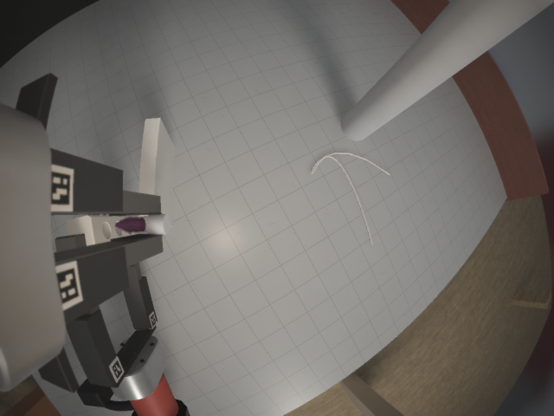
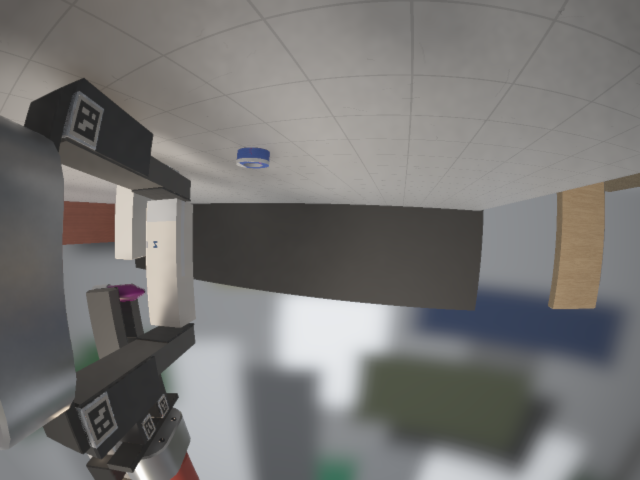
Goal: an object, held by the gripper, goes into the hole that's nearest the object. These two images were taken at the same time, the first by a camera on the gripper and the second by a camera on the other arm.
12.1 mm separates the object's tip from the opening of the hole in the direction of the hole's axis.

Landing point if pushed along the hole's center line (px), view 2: (157, 292)
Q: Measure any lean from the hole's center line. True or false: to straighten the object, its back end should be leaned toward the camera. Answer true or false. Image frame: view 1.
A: false
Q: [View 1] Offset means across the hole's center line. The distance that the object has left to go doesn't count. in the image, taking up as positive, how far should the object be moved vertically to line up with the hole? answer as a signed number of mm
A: -3.0 mm
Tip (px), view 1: (115, 225)
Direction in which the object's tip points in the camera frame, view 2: [0.98, -0.11, 0.17]
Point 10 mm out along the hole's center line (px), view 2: (144, 287)
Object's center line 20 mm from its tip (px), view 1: (135, 224)
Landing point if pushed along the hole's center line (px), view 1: (104, 227)
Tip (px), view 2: (144, 291)
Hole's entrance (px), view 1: (106, 230)
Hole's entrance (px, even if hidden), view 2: (155, 287)
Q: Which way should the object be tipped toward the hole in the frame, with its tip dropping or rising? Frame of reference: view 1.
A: dropping
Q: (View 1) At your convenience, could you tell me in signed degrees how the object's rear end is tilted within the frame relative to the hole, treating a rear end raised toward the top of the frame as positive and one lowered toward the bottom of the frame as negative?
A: -8°
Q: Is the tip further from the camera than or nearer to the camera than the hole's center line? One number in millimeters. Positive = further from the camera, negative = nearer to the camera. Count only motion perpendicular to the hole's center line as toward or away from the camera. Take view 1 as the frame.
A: -3.5
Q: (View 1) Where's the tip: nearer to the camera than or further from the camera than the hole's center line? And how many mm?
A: 3.5 mm nearer
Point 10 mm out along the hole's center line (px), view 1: (116, 228)
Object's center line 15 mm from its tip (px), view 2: (128, 292)
